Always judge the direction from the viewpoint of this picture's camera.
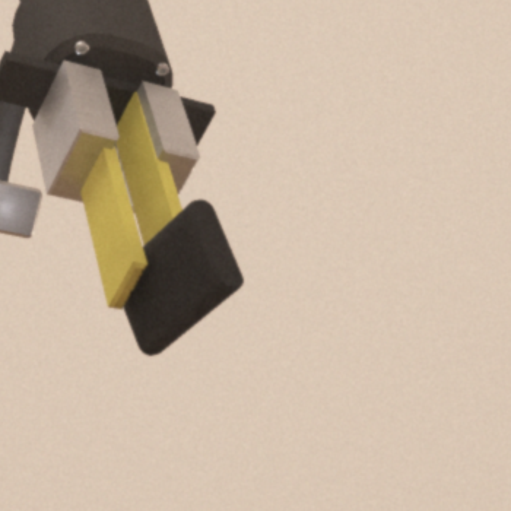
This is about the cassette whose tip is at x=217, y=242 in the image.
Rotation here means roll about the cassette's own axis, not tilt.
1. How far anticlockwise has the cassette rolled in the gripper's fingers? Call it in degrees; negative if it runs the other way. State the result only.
22

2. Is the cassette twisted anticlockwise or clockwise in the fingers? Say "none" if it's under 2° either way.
anticlockwise
